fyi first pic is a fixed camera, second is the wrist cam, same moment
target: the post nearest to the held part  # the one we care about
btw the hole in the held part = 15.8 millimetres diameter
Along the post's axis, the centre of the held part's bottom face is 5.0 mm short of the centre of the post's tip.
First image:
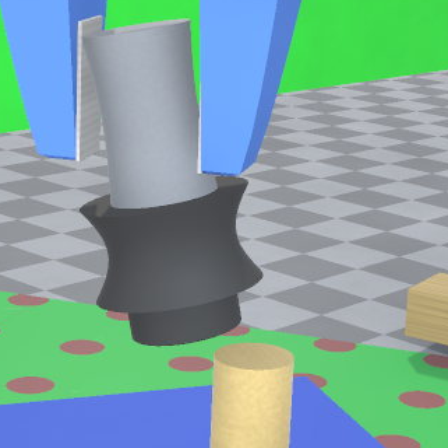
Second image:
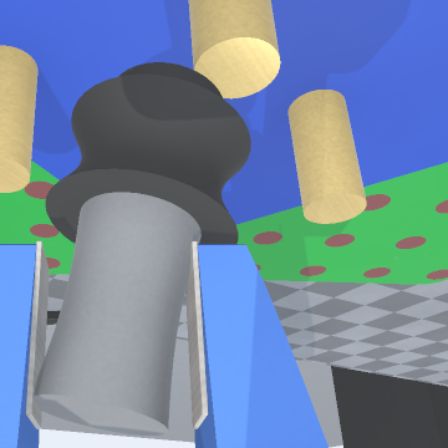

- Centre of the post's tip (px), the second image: (236, 69)
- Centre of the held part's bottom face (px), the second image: (167, 104)
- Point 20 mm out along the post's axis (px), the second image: (246, 161)
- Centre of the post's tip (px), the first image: (254, 356)
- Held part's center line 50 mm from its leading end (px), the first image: (142, 70)
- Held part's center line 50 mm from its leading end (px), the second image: (109, 363)

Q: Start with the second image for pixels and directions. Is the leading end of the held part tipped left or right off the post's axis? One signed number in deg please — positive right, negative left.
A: 12

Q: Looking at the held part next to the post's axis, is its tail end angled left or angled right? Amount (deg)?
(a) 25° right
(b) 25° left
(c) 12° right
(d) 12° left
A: d
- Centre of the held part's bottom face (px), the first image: (187, 328)
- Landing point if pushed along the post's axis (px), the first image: (186, 353)

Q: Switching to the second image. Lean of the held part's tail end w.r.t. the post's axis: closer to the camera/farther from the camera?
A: Closer

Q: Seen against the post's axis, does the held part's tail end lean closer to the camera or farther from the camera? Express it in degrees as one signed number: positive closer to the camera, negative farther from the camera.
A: 2
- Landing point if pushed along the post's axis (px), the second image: (166, 83)
